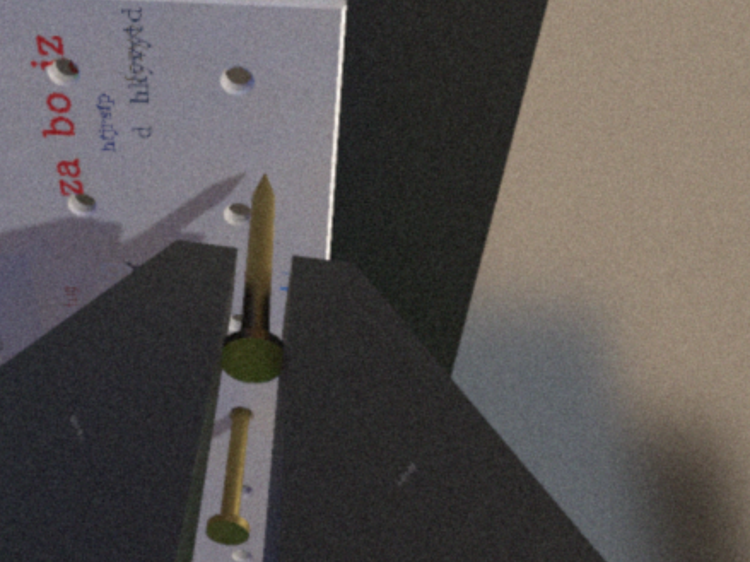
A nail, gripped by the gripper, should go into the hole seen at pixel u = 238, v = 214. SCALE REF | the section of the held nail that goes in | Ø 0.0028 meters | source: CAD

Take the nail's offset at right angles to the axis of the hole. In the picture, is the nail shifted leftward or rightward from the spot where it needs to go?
It's shifted rightward.

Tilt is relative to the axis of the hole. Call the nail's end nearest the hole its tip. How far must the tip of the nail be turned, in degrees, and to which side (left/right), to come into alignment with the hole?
2 degrees, right

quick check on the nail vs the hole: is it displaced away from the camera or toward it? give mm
toward the camera, 10 mm
